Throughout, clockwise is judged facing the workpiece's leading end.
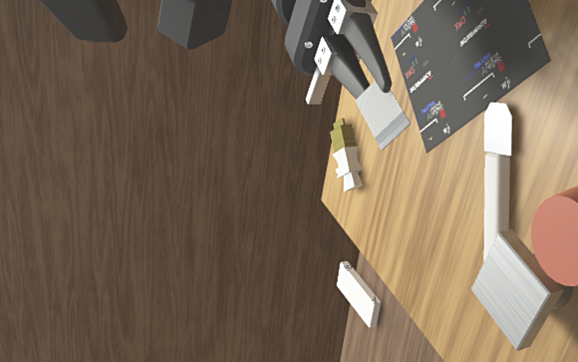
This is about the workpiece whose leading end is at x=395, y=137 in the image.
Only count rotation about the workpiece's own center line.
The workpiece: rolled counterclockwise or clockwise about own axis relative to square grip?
Clockwise

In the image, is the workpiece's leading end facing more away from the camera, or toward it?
Toward

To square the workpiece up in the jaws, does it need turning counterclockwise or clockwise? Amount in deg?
Counterclockwise, 27°
